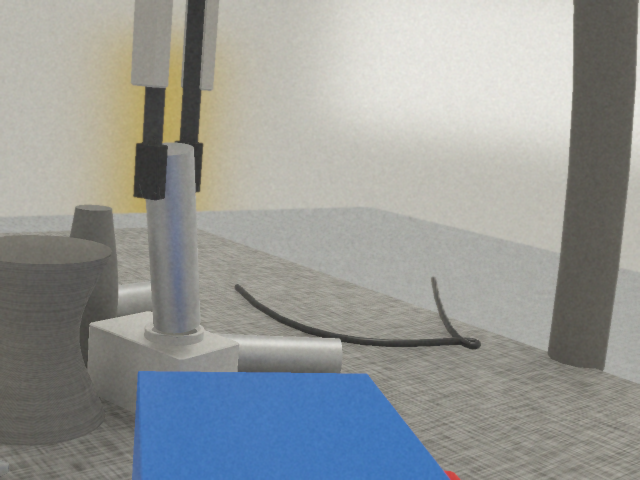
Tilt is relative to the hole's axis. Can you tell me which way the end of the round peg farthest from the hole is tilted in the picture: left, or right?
Left

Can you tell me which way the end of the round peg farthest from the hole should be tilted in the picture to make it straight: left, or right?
Right

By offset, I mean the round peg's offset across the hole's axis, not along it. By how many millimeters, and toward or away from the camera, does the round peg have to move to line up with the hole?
22 mm away from the camera.

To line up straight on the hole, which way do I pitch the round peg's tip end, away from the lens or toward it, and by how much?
Toward the lens, 10°

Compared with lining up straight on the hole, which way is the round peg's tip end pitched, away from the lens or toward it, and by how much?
Away from the lens, 10°

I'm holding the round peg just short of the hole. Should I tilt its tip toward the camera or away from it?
Toward the camera.

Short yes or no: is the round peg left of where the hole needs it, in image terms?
No

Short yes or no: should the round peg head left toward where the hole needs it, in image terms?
Yes
